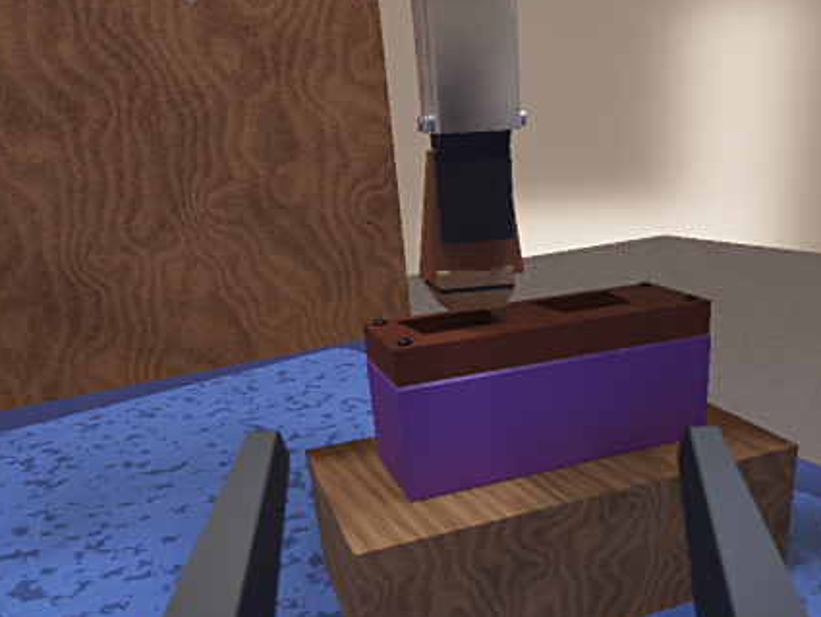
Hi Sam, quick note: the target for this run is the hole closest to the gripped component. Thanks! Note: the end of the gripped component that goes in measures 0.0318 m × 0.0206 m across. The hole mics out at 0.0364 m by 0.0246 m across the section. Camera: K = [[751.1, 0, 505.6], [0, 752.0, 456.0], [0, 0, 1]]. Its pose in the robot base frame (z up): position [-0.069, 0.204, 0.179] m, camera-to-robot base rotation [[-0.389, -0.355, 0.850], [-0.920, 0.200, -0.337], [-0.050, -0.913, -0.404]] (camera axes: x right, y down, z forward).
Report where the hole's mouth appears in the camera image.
(452, 321)
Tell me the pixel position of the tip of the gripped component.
(473, 304)
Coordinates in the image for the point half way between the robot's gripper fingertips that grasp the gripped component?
(473, 235)
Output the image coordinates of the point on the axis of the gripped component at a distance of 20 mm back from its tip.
(470, 247)
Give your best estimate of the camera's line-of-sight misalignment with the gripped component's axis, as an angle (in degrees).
76°
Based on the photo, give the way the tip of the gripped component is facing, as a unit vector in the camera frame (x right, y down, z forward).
[0.03, 0.90, 0.44]
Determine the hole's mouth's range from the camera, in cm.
28.0 cm
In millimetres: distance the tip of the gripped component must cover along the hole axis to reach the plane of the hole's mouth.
6.2 mm
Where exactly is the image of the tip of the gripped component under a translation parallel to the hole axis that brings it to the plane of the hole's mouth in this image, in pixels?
(474, 321)
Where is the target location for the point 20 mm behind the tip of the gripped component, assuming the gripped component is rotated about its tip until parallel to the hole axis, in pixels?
(469, 247)
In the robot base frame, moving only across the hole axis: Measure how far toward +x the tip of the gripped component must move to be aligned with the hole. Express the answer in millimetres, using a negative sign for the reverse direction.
5.0
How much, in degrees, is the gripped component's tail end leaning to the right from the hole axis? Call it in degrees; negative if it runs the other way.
1
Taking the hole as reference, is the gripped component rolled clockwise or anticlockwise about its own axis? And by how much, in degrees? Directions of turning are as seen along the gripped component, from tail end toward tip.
Clockwise, 9°
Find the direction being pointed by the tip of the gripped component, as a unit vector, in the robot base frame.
[0.04, 0.01, -1.00]
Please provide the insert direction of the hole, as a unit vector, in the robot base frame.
[0.00, 0.00, -1.00]
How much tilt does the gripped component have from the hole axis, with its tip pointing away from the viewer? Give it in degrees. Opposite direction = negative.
2
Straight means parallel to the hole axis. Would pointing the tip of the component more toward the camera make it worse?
No
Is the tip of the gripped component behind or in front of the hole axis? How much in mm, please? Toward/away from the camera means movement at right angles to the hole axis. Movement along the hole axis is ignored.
Hard to tell from this view: probably between 6.0 mm in front and 7.0 mm behind. I'd look again from closer, or from another side.
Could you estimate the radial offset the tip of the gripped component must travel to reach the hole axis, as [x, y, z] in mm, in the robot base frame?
[5.0, 6.8, 0.0]
